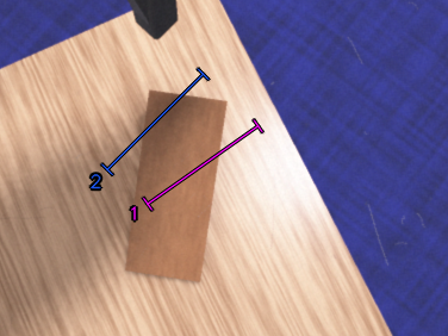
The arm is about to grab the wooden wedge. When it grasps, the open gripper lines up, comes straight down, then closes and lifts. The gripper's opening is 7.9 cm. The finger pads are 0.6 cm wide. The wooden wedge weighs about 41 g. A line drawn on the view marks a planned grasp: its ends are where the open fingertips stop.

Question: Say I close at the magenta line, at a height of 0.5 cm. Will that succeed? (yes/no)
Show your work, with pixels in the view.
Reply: Open fingertips: (147, 203) and (258, 126)
Way in: a finger hits the wooden wedge at (141, 197).
Answer: no
